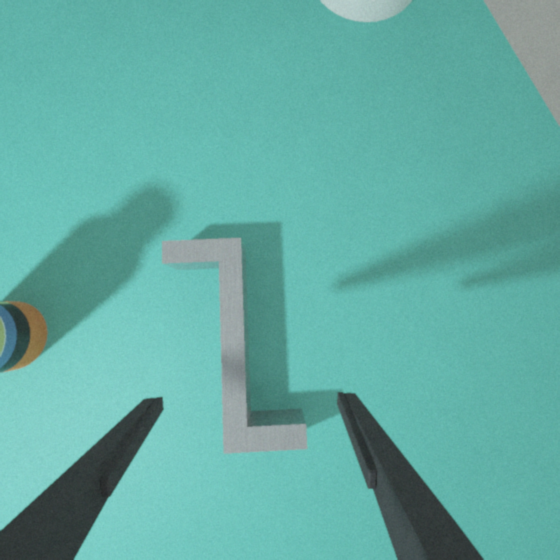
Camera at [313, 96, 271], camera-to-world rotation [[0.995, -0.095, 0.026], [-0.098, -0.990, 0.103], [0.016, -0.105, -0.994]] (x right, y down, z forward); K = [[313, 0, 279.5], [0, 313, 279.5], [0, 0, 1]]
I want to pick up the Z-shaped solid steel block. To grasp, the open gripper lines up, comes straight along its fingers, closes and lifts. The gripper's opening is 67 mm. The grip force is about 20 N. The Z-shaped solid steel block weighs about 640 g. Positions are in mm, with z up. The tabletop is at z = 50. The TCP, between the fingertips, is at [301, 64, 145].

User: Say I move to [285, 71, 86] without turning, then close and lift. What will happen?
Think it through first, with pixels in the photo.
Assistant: Open fingertips: [171, 362] and [288, 360]
Their height above the table: 36 mm
Way in: clear.
Between the pads: nothing. They close 6 mm short of it.
Answer: The fingers miss it, and close on air.

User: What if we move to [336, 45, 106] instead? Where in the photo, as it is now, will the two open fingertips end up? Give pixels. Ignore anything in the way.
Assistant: [262, 411] and [394, 407]

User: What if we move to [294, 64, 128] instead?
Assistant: [162, 392] and [314, 389]

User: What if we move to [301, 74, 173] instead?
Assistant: [129, 391] and [350, 385]

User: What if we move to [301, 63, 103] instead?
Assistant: [192, 381] and [321, 378]

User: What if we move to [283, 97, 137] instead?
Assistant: [124, 320] and [283, 317]

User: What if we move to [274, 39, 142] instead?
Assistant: [99, 474] and [273, 469]

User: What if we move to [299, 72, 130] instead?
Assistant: [171, 373] and [323, 370]
